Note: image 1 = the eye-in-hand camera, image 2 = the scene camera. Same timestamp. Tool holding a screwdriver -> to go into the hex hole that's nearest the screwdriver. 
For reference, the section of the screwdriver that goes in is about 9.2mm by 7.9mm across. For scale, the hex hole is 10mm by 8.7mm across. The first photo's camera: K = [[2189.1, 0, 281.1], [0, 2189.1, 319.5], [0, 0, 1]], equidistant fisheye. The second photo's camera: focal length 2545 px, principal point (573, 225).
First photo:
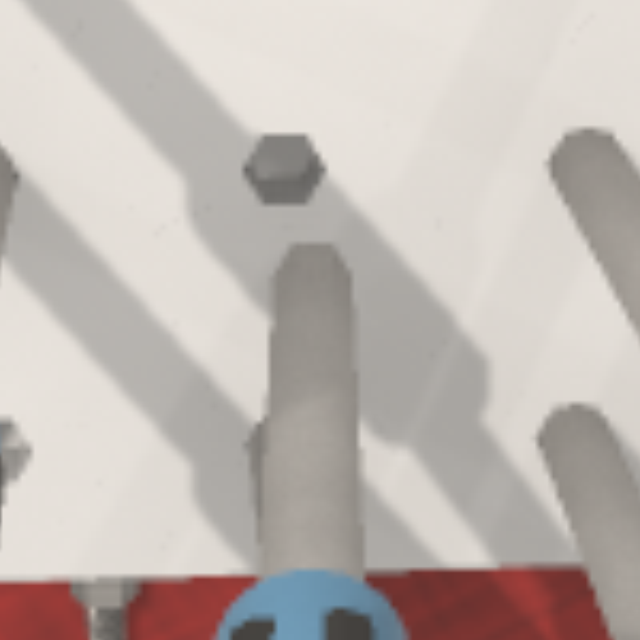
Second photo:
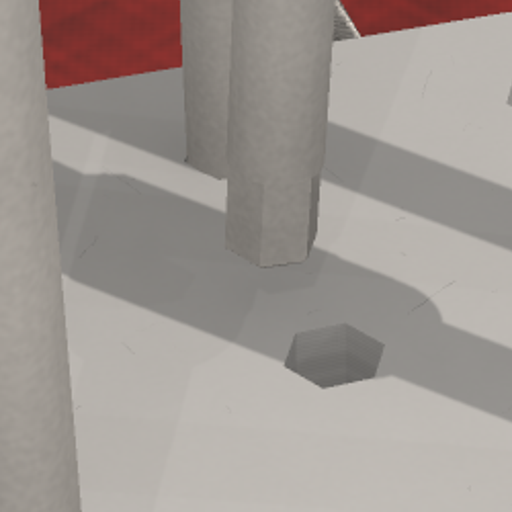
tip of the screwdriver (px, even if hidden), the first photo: (312, 274)
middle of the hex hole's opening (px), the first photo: (284, 170)
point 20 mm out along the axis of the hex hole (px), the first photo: (294, 225)
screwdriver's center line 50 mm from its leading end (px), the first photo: (312, 458)
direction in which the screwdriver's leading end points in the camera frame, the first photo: [0.01, -0.37, 0.93]
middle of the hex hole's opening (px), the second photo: (334, 355)
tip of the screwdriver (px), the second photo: (270, 245)
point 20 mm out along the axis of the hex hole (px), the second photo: (333, 182)
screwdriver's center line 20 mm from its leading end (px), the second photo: (280, 67)
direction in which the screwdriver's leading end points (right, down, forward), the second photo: [-0.11, 0.82, 0.56]
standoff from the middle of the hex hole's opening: 6 mm
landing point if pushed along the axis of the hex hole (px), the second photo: (271, 294)
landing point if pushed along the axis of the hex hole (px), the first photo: (309, 256)
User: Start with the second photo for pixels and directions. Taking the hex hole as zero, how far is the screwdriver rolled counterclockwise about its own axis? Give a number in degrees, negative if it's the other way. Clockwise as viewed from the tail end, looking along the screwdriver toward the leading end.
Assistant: 0
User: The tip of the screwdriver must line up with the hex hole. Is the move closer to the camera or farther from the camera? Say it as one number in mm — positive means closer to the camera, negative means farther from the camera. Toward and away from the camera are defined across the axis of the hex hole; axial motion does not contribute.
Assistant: 10
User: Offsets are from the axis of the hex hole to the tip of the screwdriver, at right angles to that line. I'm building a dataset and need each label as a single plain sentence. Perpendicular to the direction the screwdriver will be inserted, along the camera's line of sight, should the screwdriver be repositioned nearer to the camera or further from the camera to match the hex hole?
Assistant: It should be repositioned nearer to the camera.
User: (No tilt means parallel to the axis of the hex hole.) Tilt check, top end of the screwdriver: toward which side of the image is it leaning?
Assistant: Right
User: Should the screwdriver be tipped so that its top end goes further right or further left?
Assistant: left
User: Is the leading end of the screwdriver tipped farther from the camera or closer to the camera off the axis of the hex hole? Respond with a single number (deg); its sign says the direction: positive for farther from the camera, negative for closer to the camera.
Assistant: -1
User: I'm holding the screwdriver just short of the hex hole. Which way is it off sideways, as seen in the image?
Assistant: Left.
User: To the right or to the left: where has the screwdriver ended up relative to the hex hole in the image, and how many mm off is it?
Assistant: To the left, 6 mm
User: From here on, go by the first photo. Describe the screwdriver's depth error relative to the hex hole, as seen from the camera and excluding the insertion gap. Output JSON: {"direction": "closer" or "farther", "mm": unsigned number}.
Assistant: {"direction": "farther", "mm": 11}
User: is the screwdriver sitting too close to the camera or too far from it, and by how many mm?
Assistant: too far from the camera, 11 mm
